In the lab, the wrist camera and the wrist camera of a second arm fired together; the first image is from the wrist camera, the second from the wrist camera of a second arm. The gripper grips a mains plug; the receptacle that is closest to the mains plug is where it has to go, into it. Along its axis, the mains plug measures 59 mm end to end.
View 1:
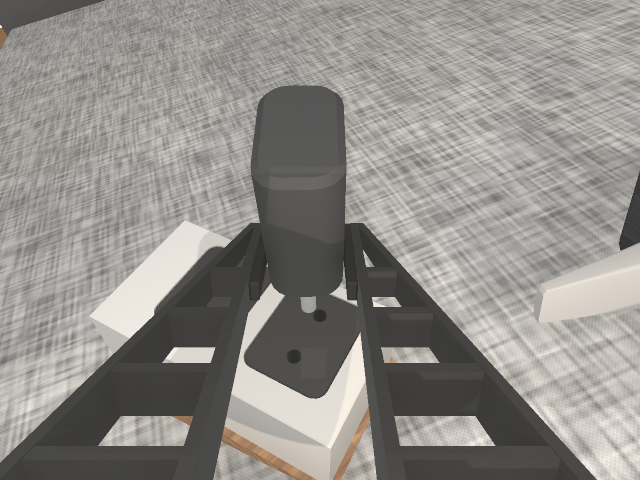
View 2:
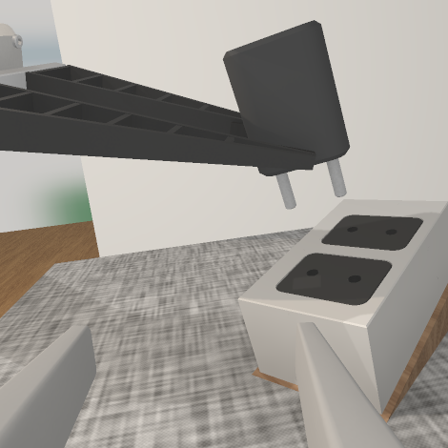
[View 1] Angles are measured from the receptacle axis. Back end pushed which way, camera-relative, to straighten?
Away from the camera.
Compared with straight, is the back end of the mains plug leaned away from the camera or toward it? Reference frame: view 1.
Toward the camera
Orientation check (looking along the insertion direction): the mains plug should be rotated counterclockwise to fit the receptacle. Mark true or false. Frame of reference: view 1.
False
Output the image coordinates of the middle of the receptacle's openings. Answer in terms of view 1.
(307, 335)
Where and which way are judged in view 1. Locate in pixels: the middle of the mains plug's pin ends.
(309, 280)
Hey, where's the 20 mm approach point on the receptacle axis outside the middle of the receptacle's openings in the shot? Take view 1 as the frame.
(306, 303)
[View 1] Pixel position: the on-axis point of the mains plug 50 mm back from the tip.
(301, 160)
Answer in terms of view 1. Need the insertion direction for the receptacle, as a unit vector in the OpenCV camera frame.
[0.00, 0.66, 0.75]
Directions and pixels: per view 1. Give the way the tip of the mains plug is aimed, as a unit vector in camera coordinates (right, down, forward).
[0.02, 0.61, 0.79]
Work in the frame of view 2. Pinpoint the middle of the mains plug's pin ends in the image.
(315, 201)
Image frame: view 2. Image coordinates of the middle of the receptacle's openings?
(332, 275)
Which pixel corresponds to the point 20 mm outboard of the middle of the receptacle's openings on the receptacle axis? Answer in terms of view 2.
(324, 232)
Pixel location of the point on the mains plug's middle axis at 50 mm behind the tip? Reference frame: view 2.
(278, 66)
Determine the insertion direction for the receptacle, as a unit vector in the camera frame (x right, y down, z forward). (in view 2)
[0.25, 0.89, 0.39]
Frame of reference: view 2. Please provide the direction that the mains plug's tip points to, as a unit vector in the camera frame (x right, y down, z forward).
[0.31, 0.88, 0.35]
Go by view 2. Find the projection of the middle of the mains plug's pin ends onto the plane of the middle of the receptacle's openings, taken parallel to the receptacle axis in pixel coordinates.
(331, 277)
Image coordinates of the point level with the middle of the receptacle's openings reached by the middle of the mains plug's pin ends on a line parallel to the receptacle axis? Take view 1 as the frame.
(310, 337)
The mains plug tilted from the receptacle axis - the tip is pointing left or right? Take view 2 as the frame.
right
